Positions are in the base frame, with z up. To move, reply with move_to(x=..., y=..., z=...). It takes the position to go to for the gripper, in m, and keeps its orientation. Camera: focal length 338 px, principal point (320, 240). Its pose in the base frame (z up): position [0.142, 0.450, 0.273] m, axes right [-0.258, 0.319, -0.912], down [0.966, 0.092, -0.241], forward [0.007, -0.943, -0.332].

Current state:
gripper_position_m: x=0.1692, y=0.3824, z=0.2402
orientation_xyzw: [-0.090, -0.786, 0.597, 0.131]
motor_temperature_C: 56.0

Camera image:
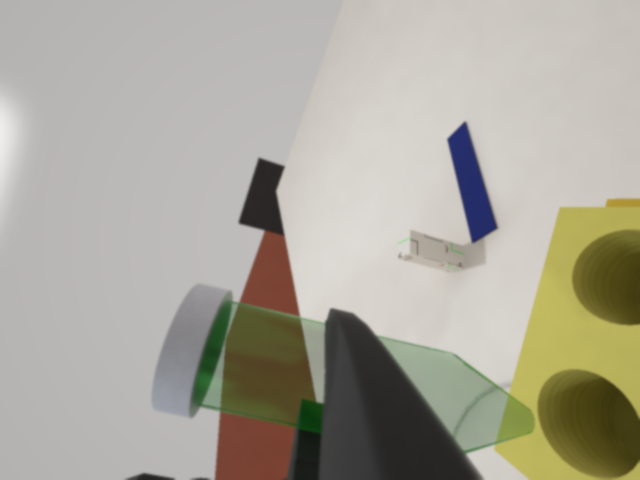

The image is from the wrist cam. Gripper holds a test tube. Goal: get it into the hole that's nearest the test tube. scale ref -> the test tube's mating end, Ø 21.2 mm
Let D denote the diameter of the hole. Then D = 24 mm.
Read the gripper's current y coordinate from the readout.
0.3824
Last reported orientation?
[-0.090, -0.786, 0.597, 0.131]
